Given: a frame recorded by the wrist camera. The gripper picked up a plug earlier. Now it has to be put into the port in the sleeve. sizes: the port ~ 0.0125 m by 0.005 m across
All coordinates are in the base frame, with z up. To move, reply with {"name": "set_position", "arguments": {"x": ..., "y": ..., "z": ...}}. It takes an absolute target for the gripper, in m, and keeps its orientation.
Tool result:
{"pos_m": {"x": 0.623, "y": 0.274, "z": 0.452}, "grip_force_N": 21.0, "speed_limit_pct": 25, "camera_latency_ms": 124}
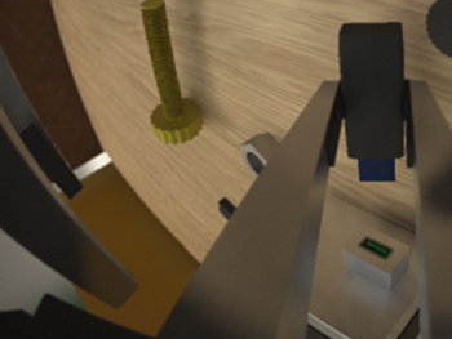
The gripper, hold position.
{"name": "set_position", "arguments": {"x": 0.623, "y": 0.274, "z": 0.452}}
